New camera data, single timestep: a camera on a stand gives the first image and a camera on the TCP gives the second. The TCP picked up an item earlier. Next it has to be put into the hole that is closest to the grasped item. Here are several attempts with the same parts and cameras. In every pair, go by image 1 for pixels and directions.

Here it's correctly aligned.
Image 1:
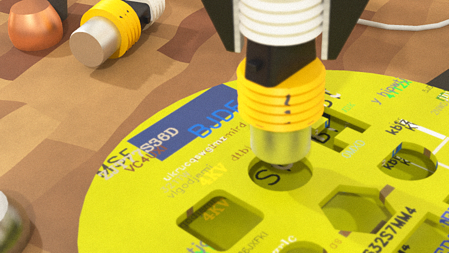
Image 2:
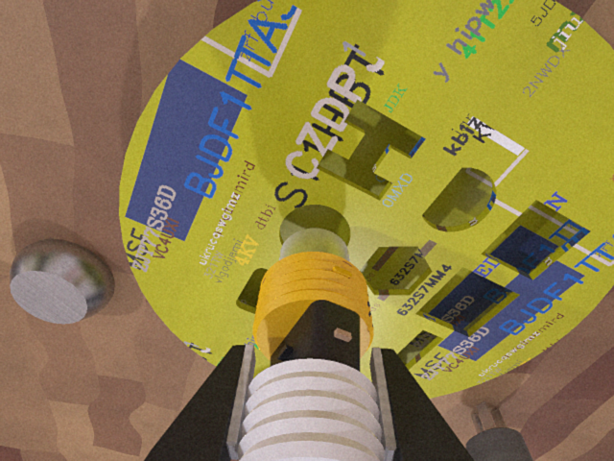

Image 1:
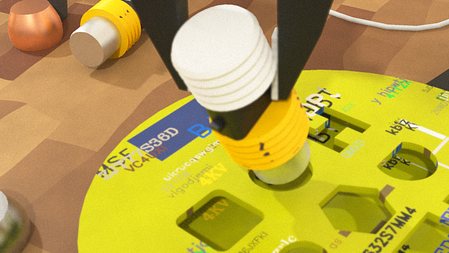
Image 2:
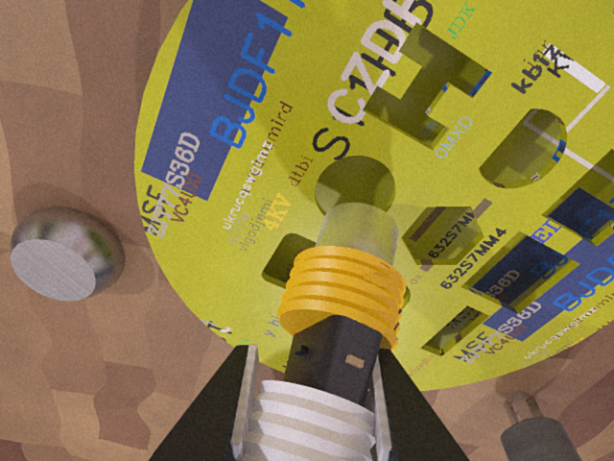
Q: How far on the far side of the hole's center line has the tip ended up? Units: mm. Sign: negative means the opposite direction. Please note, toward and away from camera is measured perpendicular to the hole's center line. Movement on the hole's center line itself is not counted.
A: -6

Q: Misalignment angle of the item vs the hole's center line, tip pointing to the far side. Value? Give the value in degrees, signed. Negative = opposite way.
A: 19

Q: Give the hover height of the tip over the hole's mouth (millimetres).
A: 10 mm
